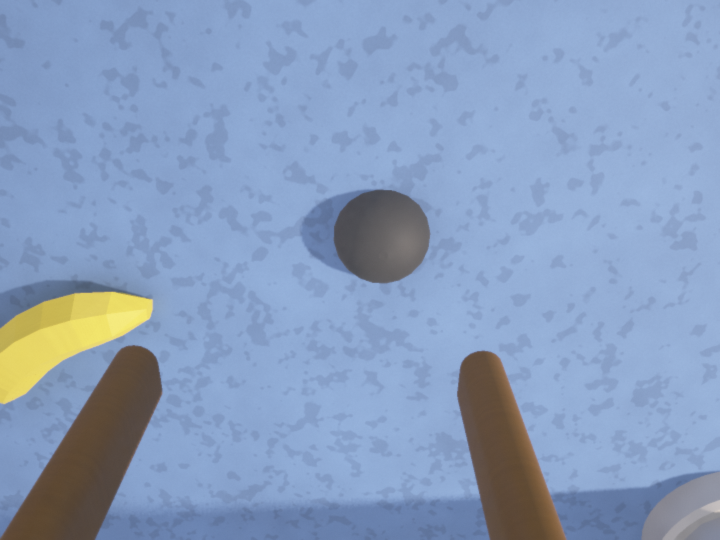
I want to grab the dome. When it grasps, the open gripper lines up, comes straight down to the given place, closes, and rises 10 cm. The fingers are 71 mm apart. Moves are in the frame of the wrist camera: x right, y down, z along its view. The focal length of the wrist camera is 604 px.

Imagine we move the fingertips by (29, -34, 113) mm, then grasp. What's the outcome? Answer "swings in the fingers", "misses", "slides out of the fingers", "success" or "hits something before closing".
slides out of the fingers

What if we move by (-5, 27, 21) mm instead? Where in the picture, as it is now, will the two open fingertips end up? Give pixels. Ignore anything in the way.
(167, 459) and (426, 462)

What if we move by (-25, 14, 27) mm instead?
(106, 405) and (356, 409)
